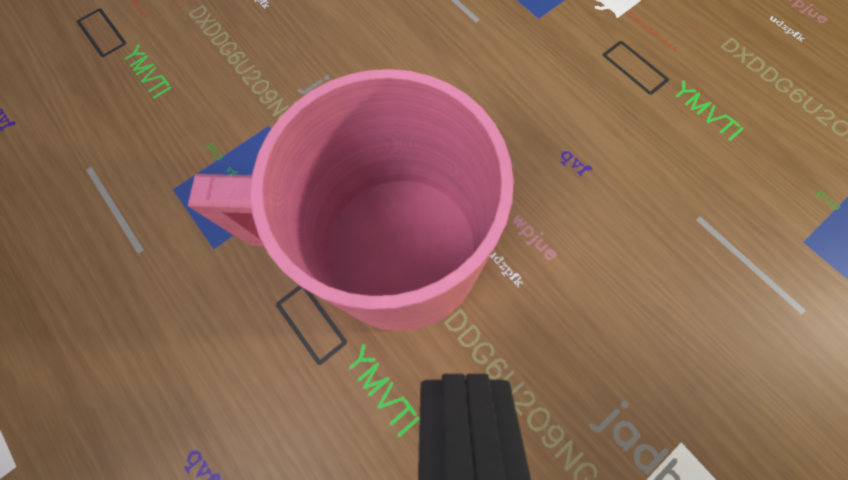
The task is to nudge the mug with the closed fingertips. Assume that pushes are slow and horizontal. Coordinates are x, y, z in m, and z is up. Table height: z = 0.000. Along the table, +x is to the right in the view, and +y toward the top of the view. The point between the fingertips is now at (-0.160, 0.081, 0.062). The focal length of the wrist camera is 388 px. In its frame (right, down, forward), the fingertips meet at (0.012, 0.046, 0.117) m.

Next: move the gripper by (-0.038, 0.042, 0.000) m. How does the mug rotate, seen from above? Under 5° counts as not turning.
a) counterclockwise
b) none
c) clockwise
c

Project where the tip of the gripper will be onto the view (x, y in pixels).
(345, 260)

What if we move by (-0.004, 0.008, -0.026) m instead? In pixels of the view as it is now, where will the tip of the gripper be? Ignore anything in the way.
(446, 364)

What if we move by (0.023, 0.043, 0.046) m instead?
(581, 202)
